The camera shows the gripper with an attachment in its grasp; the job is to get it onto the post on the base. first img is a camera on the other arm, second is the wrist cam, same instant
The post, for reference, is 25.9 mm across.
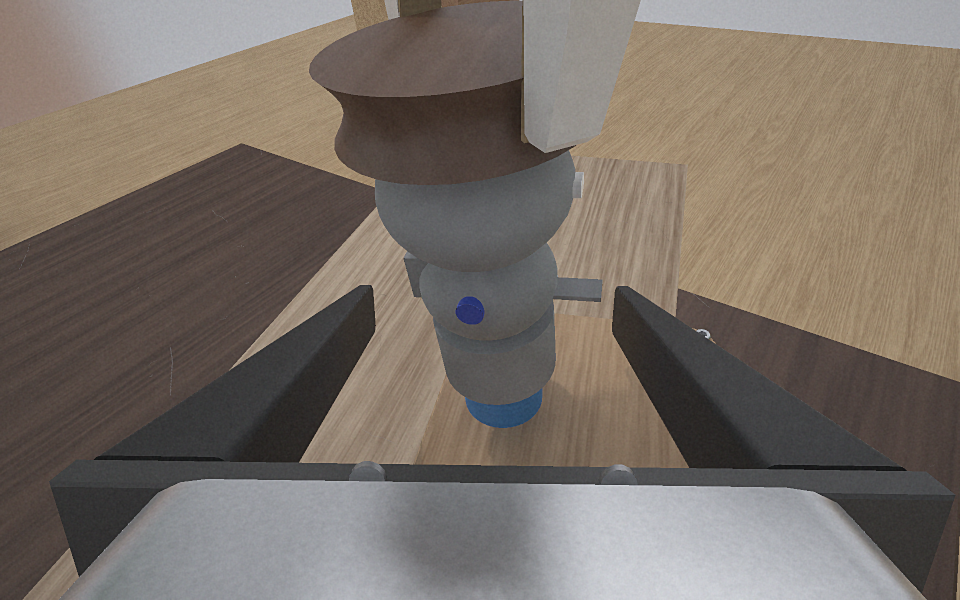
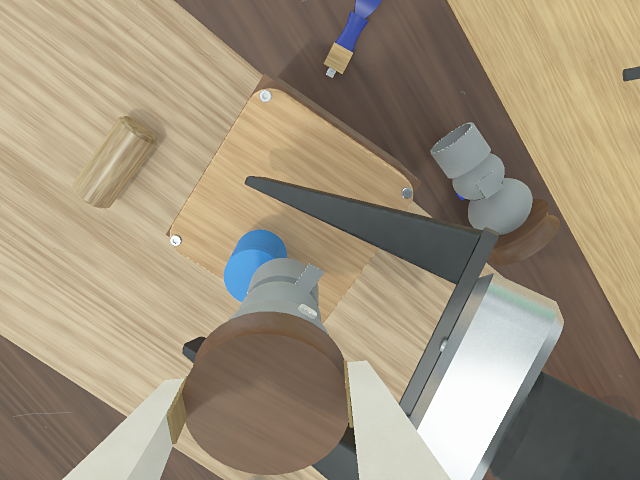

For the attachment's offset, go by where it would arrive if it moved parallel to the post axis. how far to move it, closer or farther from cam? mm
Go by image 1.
farther, 15 mm
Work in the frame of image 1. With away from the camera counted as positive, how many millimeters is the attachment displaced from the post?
-15 mm
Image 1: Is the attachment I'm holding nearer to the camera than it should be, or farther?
It's nearer than it should be.
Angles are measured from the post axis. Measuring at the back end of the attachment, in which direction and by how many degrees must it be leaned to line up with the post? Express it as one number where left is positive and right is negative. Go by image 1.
-3°
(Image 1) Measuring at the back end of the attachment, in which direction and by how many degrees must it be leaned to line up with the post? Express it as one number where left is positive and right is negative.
-3°
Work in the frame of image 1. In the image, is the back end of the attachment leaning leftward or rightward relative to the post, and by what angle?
Leftward, 3°
